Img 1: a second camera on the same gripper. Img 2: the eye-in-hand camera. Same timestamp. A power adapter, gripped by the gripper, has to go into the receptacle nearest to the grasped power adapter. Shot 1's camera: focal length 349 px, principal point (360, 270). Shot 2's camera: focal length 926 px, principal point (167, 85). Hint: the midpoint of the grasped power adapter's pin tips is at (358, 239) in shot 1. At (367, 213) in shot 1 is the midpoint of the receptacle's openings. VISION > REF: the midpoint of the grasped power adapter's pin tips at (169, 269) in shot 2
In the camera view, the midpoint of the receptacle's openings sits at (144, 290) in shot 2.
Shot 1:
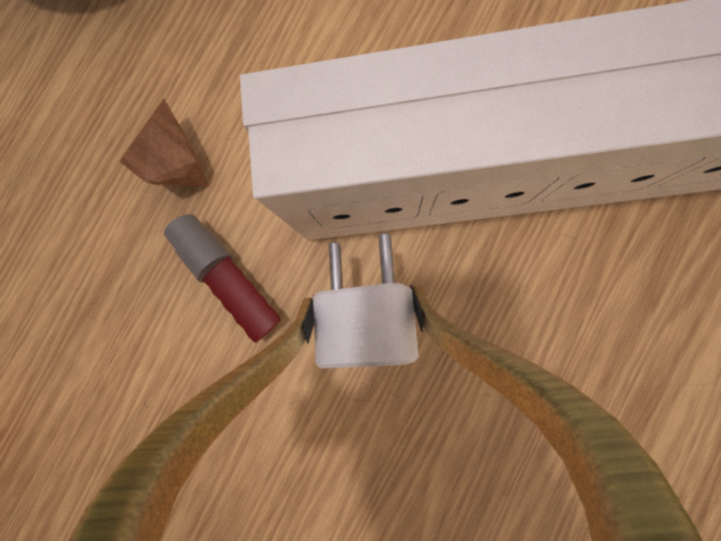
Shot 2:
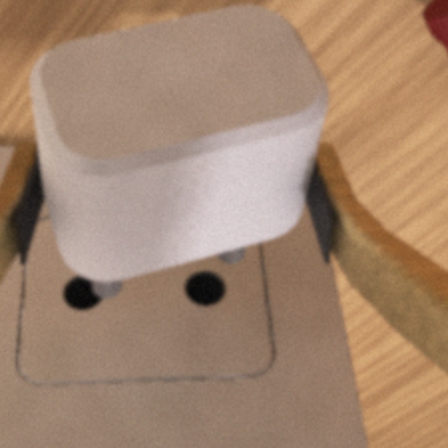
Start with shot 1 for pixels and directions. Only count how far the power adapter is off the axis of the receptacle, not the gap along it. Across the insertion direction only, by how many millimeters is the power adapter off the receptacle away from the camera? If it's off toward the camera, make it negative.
-2.5 mm
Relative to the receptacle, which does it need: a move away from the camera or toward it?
away
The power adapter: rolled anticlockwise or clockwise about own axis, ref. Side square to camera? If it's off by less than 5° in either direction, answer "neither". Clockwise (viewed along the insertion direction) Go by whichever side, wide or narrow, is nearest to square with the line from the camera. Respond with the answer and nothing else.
Anticlockwise
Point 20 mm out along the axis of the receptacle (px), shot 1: (373, 268)
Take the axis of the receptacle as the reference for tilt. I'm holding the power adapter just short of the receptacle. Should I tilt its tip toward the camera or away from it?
Toward the camera.
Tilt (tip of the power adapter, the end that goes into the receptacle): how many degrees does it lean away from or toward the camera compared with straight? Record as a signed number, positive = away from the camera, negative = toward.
5°
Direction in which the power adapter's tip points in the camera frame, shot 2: [-0.02, 0.66, 0.75]
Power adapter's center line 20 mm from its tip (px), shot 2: (173, 192)
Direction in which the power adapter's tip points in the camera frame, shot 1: [-0.07, -0.98, 0.19]
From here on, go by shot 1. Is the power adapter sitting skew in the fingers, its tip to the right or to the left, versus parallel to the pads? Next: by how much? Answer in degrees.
2° right
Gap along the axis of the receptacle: 0.0095 m
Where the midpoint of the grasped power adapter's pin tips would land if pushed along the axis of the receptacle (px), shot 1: (356, 213)
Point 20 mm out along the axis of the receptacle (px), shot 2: (140, 211)
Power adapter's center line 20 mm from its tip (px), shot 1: (362, 295)
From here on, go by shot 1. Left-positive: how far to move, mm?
-4.1 mm
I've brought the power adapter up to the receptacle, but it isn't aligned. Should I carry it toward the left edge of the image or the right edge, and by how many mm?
The right edge, 4.1 mm
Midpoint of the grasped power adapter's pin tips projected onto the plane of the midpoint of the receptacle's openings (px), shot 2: (170, 304)
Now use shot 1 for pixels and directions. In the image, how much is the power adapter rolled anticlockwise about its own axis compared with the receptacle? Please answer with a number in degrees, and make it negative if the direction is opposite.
+16
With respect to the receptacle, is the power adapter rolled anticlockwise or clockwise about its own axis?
Anticlockwise
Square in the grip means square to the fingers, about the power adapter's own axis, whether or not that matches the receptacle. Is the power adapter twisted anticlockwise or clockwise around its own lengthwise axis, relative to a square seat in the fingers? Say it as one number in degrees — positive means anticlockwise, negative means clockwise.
+18
